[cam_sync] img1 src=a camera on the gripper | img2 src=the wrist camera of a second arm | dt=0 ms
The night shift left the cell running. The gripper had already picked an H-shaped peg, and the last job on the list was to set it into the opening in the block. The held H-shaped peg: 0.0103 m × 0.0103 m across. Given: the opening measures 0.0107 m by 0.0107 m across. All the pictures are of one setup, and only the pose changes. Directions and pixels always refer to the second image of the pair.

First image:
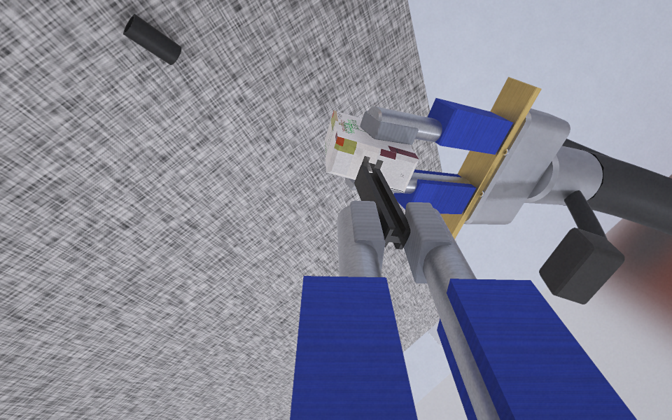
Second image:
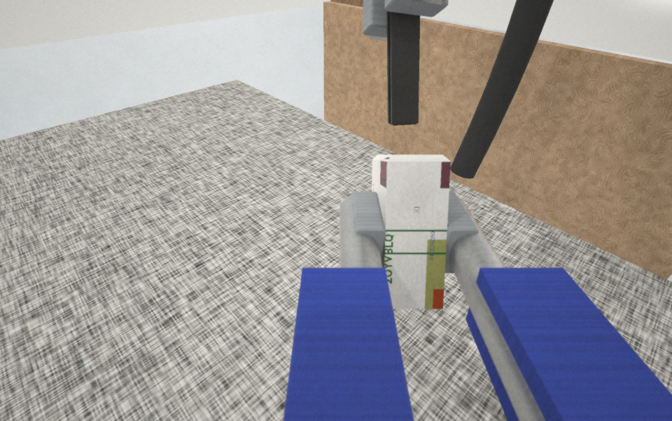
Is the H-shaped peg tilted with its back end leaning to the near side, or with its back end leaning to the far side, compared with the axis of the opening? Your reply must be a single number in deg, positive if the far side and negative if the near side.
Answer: -8
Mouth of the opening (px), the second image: (403, 154)
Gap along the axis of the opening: 12.0 mm

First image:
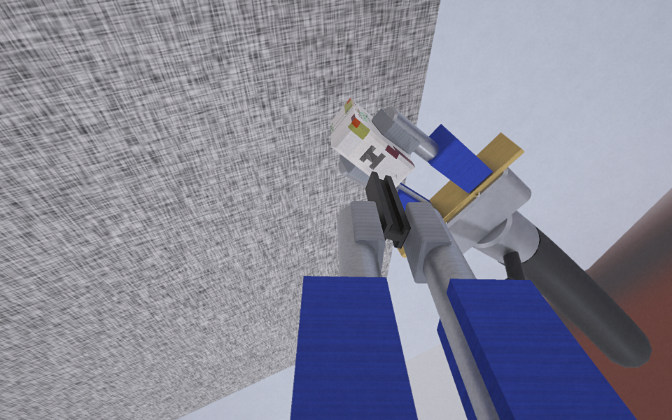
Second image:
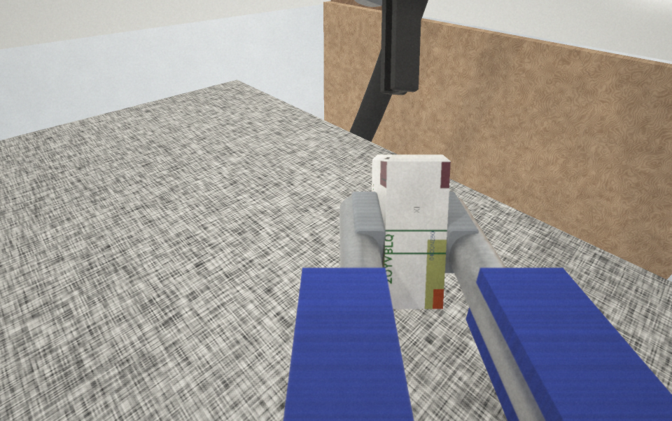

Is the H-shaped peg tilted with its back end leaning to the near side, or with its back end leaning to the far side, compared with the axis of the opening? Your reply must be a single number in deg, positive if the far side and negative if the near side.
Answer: 0
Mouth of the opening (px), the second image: (403, 154)
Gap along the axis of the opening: 23.1 mm

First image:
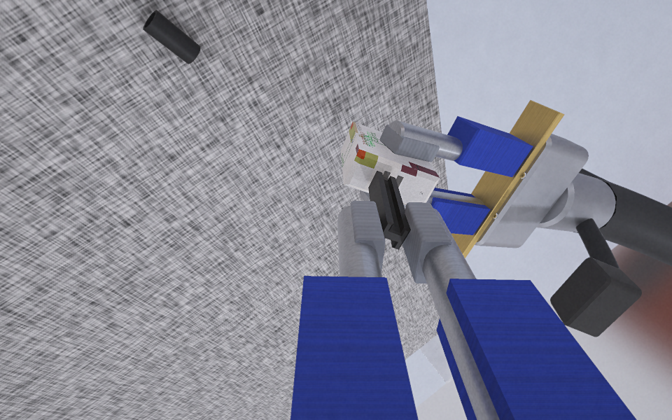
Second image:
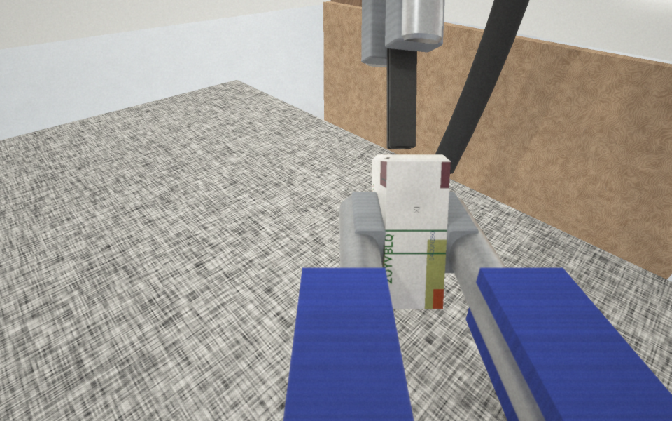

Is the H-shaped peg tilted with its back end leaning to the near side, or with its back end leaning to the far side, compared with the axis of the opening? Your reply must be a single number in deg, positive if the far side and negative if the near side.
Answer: 2
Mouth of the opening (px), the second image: (403, 154)
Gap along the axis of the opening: 2.4 mm

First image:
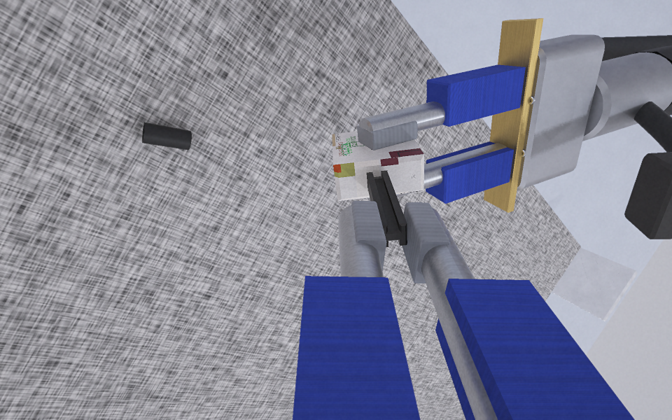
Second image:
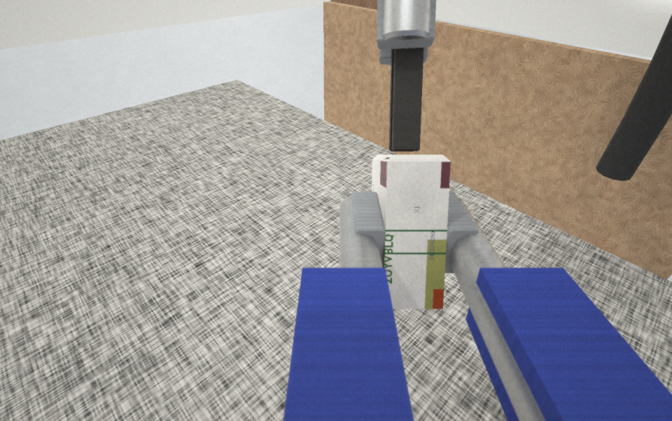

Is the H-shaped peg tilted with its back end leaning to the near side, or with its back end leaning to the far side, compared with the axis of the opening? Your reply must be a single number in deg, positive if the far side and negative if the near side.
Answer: 0
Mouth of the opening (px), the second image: (403, 154)
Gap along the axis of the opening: 1.3 mm
